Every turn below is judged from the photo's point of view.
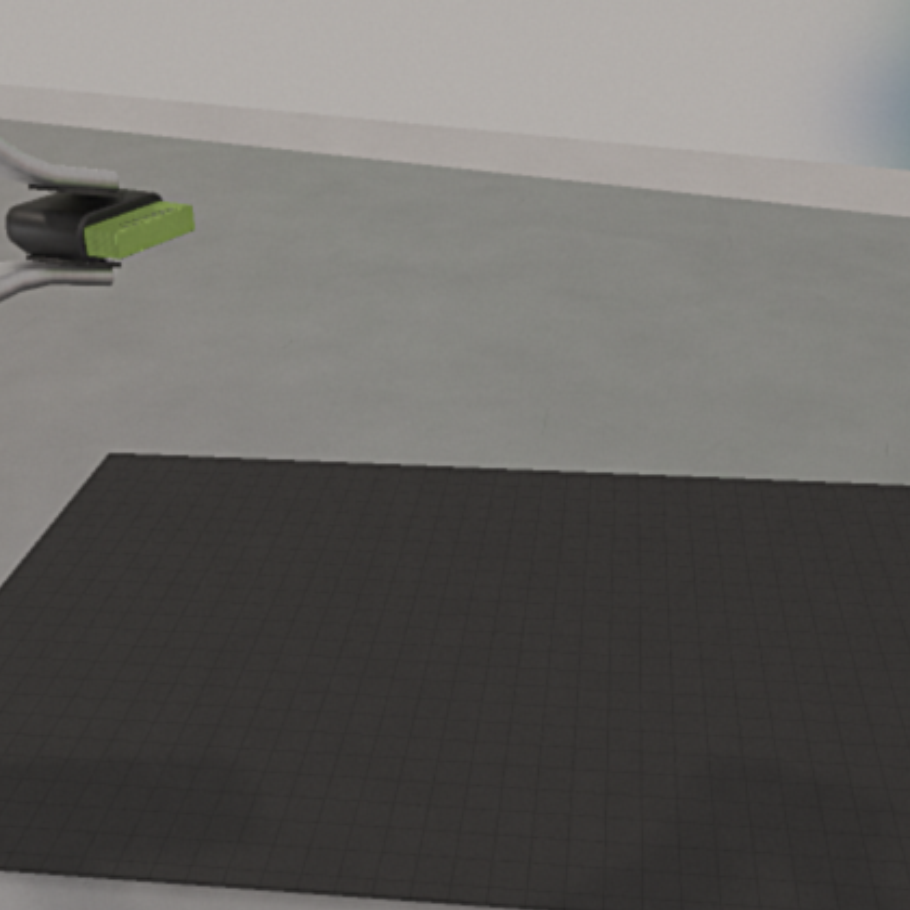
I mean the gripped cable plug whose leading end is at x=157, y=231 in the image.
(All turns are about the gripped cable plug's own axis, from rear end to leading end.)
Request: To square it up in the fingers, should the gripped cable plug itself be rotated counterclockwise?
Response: no
